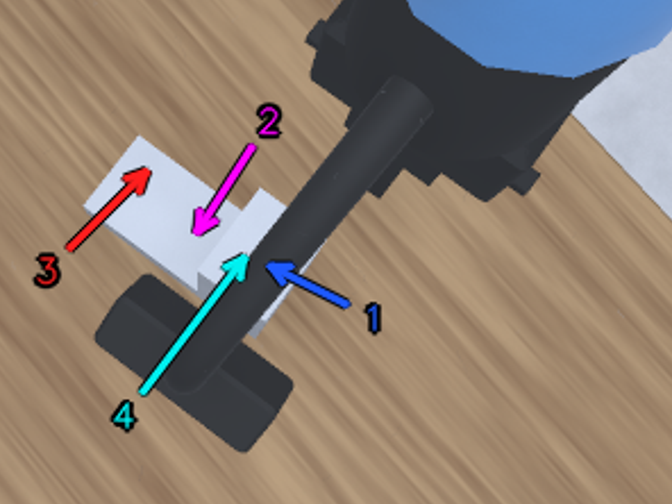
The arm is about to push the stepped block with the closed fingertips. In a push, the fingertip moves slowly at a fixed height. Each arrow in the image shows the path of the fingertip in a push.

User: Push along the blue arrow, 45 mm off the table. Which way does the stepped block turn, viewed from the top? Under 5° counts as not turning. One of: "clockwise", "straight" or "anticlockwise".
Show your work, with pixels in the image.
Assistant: The push goes from (346, 304) to (270, 266).
In the image, it goes mostly left.
The center of mass is at (229, 252). Projected to the push's height, it's at (230, 245).
The push's line passes through the center of mass.
Pushing left, through the center of mass, slides it with almost no turn.
Answer: straight
